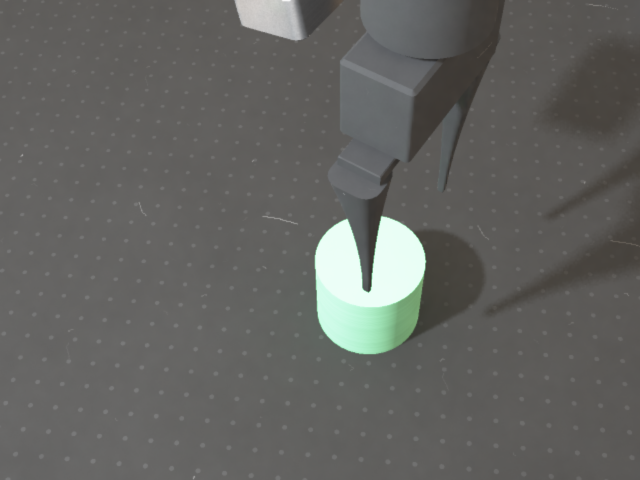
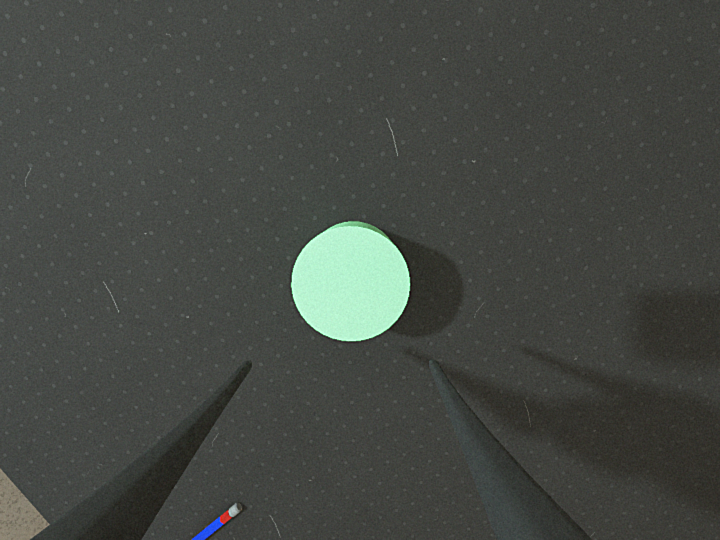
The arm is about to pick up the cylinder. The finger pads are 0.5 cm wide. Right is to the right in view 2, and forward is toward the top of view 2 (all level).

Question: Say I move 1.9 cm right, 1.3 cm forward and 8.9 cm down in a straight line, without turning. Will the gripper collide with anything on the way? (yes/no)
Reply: yes
